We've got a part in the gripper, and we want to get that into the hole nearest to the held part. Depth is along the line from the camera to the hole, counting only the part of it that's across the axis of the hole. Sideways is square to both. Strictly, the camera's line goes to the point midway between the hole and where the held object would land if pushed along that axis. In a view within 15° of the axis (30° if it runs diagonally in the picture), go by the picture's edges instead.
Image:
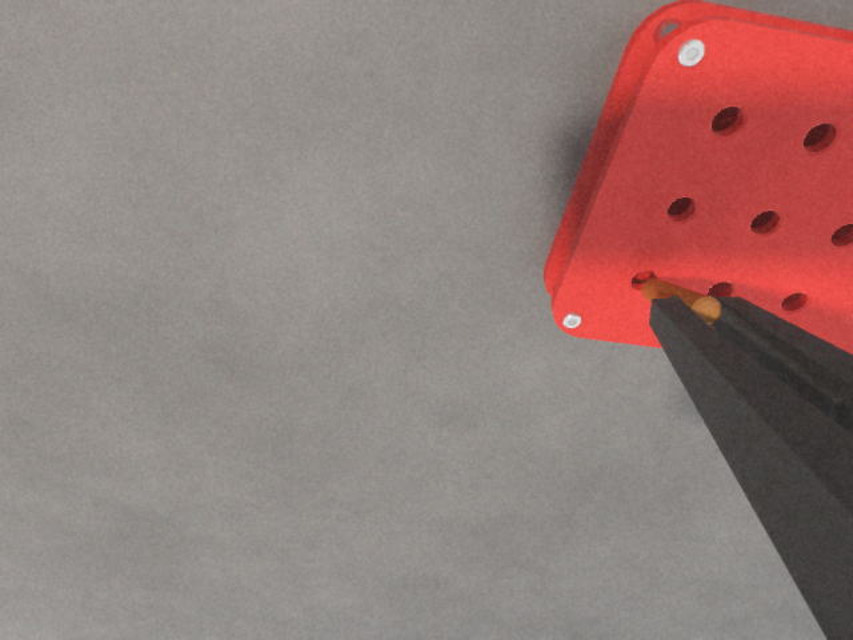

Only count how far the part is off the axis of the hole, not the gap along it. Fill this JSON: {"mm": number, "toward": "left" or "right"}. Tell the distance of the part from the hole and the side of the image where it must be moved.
{"mm": 0.8, "toward": "left"}
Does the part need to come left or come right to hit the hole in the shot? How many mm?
Left, 0.8 mm
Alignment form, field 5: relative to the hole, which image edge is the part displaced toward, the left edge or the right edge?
Right edge
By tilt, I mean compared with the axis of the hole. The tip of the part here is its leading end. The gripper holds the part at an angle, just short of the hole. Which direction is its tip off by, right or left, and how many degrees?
Left, 13 degrees
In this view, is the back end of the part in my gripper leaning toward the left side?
No
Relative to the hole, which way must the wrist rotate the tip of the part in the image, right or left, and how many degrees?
Right, 13 degrees
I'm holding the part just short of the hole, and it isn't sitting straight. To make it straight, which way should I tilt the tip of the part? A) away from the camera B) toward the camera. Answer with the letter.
B
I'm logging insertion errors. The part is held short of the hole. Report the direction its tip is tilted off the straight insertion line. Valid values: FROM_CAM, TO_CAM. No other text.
FROM_CAM
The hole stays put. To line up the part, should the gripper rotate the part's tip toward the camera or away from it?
Rotate the tip 27° toward the camera.
